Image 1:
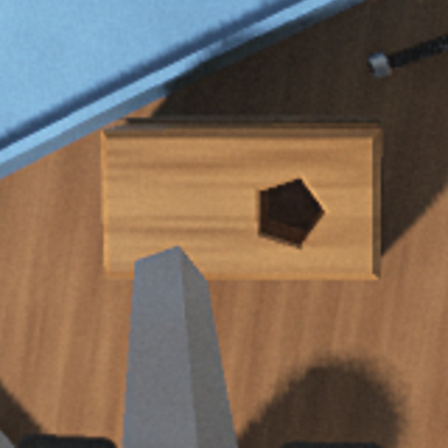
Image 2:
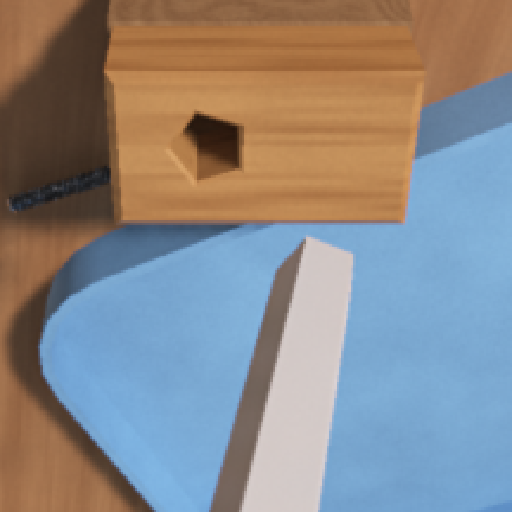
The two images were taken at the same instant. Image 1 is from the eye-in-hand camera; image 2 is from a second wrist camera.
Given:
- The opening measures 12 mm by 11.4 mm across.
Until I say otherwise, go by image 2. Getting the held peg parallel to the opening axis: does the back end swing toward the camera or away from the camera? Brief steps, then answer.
If it were straight, the held peg would be seen about 33° from end-on
It's seen about 28° from end-on
Its back end leans 33 - 28 = 5° toward the camera, so its tip points away from the camera
Answer: Away
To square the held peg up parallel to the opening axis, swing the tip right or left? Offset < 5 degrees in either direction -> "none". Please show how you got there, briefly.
Tip at x=317, y=271
30 mm back along its center line: x=290, y=404
If it were straight, that would be at x=339, y=425
The difference has a component of 48.5 px left
At about 9.52 px/mm, that's 48.5 / 9.52 = 5.1 mm
Its back end leans asin(5.1 / 30) = 10° that way, so its tip points right
Answer: Left
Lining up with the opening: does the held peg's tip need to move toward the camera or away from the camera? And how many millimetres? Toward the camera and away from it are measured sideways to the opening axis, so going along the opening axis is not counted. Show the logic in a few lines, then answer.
Tip at x=317, y=271, opening at x=208, y=149
Gap along the axis ≈ 42.5 mm
Pushed straight in, it lands at x=297, y=127
Its miss has a component of 15.0 px toward the camera
Scale that way ≈ 5.82 px/mm
Offset = 15.0 / 5.82 = 2.6 mm
Answer: Away, 2.6 mm
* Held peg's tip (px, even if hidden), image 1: x=167, y=281
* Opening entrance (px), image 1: x=289, y=212
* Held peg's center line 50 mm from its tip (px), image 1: x=174, y=431
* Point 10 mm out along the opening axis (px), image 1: x=286, y=220
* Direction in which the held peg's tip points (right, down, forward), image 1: [-0.18, -0.17, 0.97]
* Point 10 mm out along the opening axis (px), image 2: x=207, y=179
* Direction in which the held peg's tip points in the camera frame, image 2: [0.18, -0.57, 0.80]
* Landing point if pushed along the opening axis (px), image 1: x=208, y=233
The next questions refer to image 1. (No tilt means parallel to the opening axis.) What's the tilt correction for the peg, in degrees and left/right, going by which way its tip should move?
10° right
